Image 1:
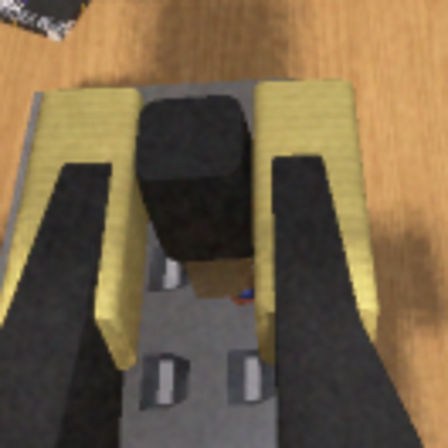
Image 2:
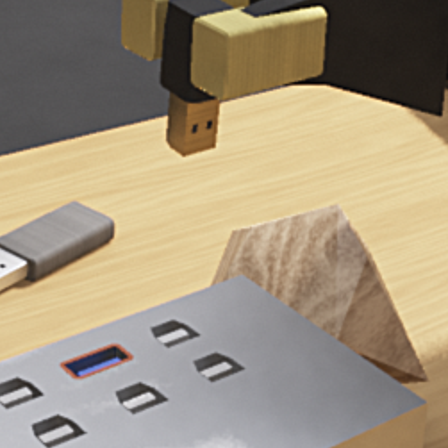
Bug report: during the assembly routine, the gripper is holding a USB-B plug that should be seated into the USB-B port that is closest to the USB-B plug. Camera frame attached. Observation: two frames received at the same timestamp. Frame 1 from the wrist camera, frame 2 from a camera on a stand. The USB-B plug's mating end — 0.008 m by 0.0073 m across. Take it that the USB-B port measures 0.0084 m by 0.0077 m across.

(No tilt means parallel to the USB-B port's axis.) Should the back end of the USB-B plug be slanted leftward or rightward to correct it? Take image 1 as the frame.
It should be slanted rightward.
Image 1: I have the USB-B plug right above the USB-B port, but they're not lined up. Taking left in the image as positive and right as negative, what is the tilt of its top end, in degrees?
2°
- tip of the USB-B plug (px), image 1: (227, 266)
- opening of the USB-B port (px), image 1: (251, 376)
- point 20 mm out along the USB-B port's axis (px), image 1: (241, 327)
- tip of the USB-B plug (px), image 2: (188, 145)
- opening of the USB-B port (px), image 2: (173, 332)
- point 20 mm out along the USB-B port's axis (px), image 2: (178, 244)
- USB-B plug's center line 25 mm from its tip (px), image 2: (198, 27)
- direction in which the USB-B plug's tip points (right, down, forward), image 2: [-0.08, 0.94, 0.32]
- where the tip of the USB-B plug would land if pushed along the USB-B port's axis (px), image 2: (176, 331)
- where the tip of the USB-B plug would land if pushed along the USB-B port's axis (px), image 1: (251, 381)
